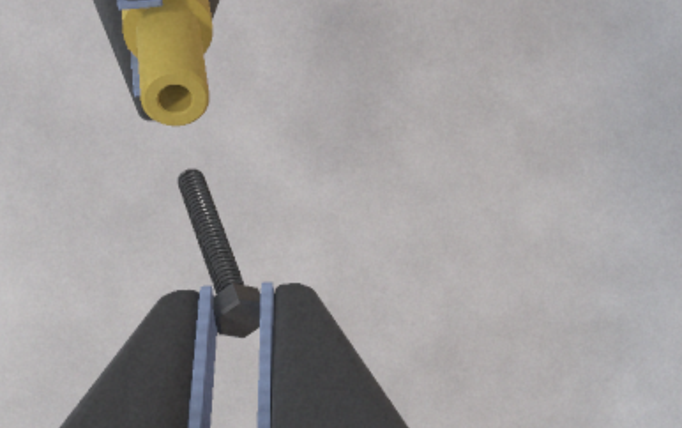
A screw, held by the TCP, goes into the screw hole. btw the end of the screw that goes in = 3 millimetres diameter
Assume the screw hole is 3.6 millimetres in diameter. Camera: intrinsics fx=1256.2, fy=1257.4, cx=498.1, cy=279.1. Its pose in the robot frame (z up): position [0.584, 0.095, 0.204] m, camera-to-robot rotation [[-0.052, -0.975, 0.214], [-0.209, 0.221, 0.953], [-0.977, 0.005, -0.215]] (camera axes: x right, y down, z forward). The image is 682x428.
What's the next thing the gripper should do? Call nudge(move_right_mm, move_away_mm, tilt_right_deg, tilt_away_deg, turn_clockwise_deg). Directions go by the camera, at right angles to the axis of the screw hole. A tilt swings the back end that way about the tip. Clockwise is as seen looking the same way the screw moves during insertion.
nudge(-0.7, -5.6, -8, -2, 0)
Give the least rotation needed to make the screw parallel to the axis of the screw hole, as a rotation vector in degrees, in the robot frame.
[-5, 7, 2]
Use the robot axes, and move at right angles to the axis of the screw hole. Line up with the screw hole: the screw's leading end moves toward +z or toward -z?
+z
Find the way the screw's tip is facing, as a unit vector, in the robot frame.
[0.79, 0.57, 0.22]
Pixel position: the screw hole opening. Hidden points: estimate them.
[175, 99]
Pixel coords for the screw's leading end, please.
[190, 178]
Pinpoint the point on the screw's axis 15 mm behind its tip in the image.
[222, 266]
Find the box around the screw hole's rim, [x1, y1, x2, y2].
[158, 85, 192, 113]
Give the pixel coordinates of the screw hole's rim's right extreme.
[192, 98]
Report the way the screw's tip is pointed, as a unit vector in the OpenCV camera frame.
[-0.38, -0.64, 0.67]
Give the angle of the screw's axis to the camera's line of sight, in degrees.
38
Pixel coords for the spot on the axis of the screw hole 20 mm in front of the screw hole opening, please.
[186, 207]
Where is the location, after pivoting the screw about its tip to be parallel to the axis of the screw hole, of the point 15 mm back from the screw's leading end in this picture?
[200, 265]
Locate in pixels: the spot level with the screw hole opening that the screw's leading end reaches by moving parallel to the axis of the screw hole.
[186, 142]
